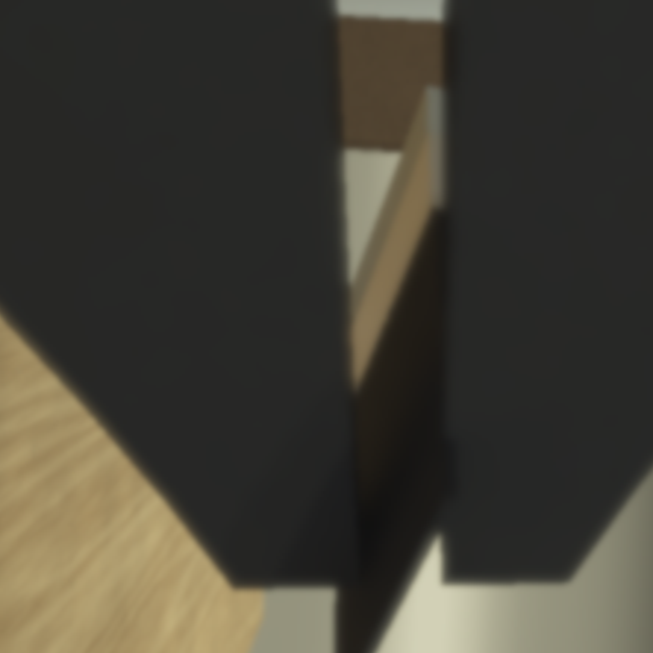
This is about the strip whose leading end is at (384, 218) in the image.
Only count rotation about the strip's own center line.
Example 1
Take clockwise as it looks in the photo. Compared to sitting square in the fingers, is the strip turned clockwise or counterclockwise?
clockwise

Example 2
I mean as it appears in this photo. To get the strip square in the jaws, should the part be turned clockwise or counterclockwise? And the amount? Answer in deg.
17° counterclockwise

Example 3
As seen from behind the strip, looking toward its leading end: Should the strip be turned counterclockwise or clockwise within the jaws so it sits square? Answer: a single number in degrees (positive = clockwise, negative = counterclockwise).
-17

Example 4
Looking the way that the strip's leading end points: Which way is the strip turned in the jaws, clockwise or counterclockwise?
clockwise
